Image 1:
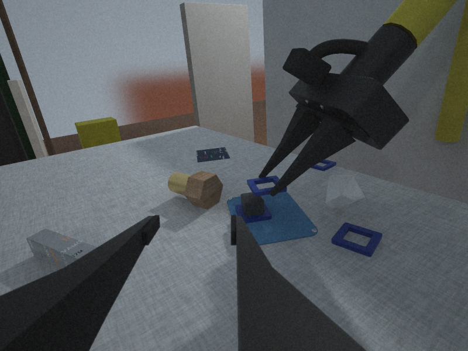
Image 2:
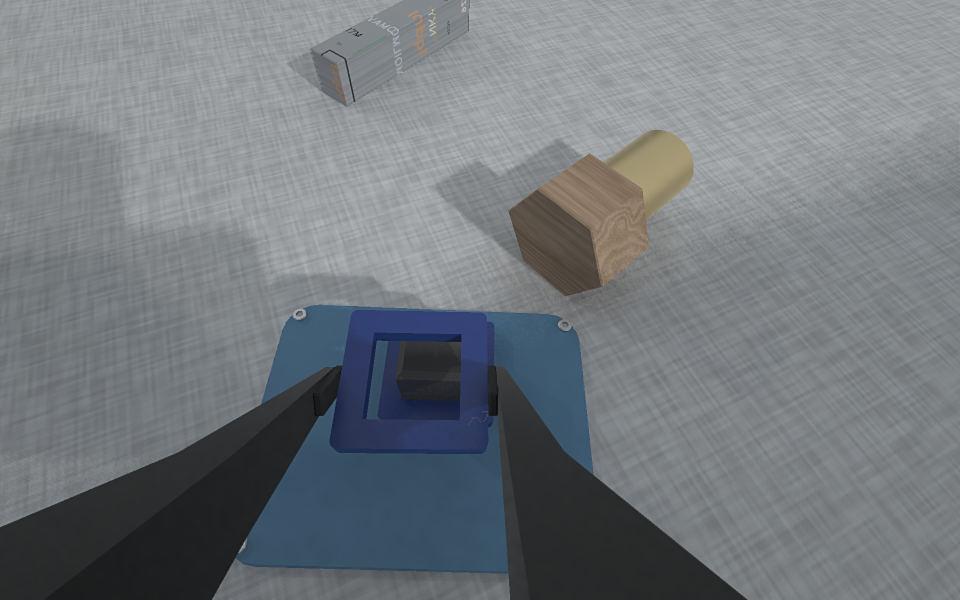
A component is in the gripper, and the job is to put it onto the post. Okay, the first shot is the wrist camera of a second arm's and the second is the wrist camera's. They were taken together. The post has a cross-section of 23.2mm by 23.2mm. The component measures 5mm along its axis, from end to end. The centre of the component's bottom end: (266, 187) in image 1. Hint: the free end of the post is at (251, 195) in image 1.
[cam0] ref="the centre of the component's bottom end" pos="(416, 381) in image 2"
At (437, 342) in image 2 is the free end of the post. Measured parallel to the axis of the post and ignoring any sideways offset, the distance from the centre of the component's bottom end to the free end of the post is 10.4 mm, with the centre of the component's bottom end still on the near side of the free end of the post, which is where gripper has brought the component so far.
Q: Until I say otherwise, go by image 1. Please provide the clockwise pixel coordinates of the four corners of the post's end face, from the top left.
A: (242, 193), (257, 191), (261, 198), (245, 200)
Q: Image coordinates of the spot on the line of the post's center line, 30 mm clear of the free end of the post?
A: (250, 172)
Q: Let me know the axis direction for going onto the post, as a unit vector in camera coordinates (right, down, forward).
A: [0.08, 0.92, 0.38]
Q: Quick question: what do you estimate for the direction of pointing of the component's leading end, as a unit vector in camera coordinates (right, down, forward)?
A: [0.08, 0.92, 0.38]
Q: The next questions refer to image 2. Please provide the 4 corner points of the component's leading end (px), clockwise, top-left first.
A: (355, 318), (485, 321), (487, 454), (333, 453)
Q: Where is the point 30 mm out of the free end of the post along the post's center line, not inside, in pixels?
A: (432, 289)
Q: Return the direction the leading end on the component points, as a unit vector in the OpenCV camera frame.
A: [-0.05, 0.52, 0.85]
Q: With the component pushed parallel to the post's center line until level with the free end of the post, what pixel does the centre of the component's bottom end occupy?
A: (419, 394)
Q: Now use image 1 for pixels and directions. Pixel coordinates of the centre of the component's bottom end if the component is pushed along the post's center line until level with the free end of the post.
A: (266, 195)
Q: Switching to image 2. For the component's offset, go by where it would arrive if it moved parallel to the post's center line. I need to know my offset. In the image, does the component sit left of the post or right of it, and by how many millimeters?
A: Left of it, 7.5 mm
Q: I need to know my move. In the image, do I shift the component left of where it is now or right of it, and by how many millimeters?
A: Right of it, 7.5 mm
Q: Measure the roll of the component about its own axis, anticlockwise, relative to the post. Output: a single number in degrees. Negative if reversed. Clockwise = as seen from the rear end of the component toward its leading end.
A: +1
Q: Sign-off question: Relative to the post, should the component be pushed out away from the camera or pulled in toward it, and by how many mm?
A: Out away from the camera, 15.6 mm
